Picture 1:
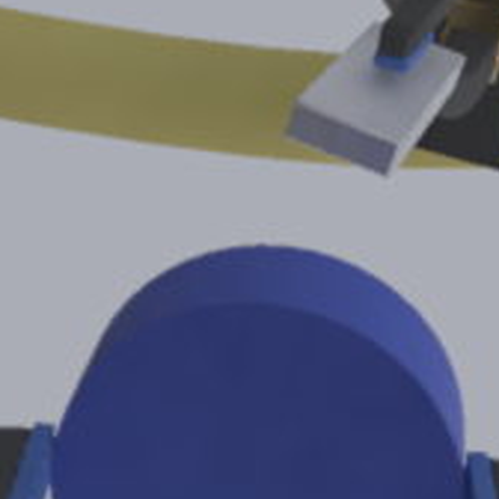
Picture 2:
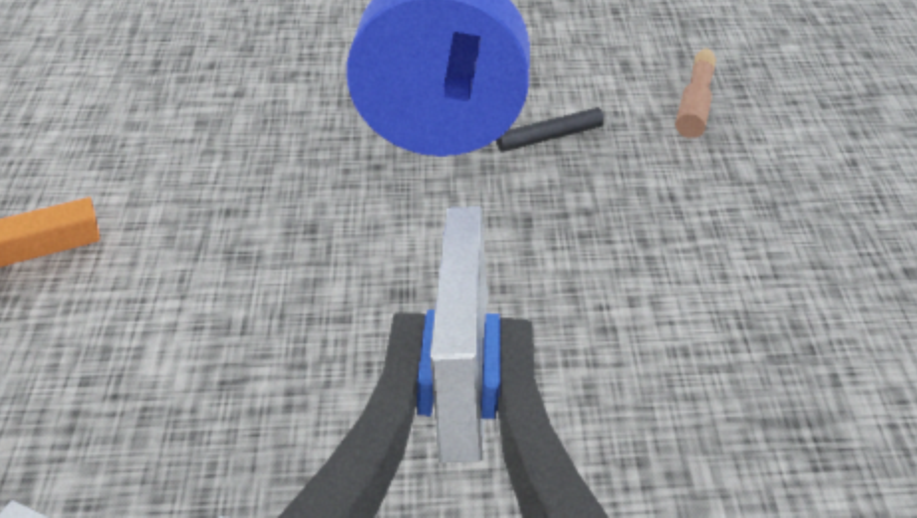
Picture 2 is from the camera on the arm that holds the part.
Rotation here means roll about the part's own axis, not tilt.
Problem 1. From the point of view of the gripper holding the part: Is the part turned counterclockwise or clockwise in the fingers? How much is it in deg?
7° counterclockwise

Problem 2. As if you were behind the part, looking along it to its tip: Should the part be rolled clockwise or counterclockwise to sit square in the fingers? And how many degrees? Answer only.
7° clockwise

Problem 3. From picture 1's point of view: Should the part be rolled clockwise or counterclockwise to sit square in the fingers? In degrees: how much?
7° counterclockwise
